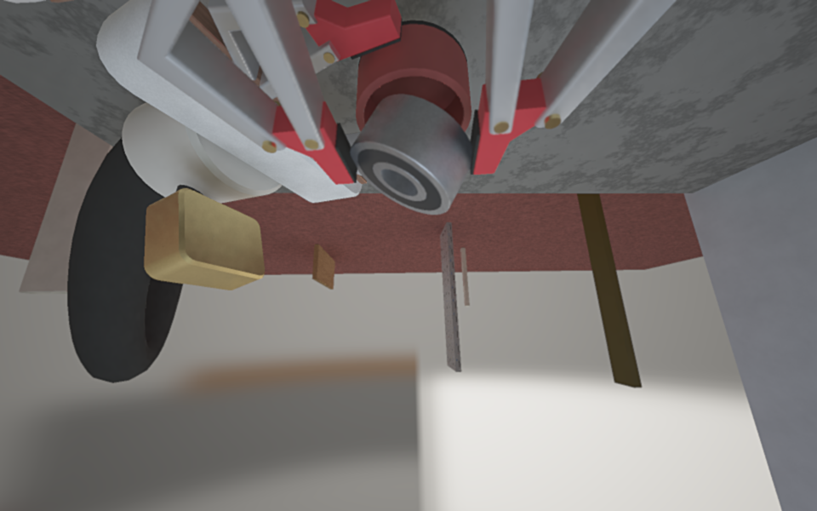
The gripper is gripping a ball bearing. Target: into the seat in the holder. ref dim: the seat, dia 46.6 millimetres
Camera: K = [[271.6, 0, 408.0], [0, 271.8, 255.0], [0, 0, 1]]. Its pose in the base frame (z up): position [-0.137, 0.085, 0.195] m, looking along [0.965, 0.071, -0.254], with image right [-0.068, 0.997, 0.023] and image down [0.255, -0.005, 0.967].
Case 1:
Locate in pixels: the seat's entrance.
(413,121)
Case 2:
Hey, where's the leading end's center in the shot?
(423,141)
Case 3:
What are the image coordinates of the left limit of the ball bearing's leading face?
(377,121)
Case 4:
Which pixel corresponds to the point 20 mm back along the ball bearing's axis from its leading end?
(401,179)
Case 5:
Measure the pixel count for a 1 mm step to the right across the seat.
2.1
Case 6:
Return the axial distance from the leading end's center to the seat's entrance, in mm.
18 mm
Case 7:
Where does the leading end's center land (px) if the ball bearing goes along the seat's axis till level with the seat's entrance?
(422,108)
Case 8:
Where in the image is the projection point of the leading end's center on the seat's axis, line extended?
(414,153)
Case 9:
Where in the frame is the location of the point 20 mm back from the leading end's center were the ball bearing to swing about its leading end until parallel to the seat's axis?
(424,183)
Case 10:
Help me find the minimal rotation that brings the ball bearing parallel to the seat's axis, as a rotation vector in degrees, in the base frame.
[-28, -6, -1]
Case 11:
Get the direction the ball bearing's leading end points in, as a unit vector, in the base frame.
[-0.08, 0.49, -0.87]
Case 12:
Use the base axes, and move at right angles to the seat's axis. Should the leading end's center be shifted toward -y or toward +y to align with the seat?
-y
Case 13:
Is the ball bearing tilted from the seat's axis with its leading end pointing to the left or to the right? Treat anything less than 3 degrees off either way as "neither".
Right
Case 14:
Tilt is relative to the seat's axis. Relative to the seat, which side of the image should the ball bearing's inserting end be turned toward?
Left
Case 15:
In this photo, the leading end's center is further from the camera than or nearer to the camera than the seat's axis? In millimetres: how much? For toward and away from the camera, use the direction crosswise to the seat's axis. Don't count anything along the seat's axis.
Nearer, 7 mm
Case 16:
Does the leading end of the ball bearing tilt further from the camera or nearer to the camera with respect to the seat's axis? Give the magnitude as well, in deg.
Nearer, 3 degrees
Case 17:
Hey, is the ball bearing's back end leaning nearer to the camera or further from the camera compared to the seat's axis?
Further
